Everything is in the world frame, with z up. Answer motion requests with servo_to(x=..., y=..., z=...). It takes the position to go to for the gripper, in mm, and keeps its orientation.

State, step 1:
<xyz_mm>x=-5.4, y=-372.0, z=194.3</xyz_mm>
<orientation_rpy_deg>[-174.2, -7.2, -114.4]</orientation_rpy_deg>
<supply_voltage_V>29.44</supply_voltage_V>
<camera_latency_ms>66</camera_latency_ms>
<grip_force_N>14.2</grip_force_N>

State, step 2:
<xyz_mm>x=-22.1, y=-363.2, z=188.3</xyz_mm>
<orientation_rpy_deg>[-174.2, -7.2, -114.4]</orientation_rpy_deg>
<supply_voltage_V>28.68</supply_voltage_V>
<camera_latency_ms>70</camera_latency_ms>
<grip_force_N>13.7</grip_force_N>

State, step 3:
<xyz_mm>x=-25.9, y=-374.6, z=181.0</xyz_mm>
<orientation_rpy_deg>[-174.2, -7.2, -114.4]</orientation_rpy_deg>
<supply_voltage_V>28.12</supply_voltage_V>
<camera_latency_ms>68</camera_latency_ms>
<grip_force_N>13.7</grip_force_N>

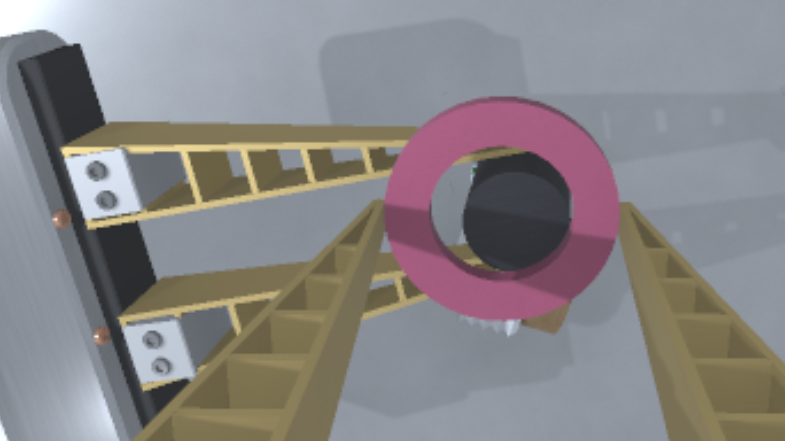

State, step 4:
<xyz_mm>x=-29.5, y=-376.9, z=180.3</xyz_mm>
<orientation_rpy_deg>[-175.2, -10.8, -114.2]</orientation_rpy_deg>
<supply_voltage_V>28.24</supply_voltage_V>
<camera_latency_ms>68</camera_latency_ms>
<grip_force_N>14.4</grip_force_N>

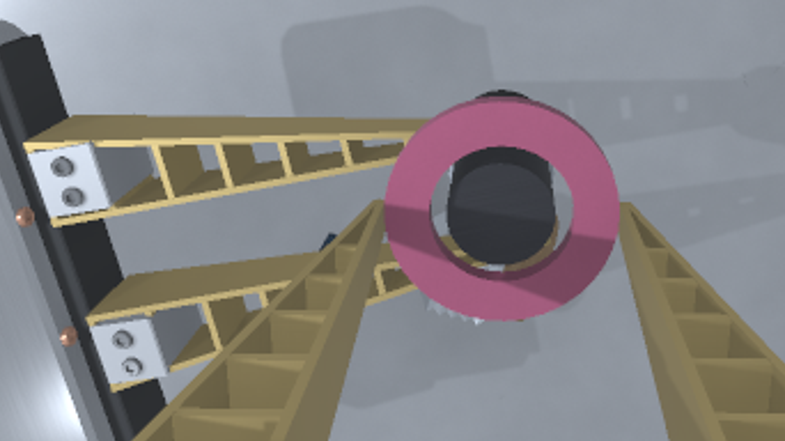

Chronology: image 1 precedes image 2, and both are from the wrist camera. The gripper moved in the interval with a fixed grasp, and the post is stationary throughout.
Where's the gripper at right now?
x=-29.5, y=-376.9, z=180.3

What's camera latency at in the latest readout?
68 ms

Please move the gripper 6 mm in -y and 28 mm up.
servo_to(x=-29.5, y=-382.9, z=208.3)

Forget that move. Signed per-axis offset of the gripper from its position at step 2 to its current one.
x=-7.4, y=-13.7, z=-8.0
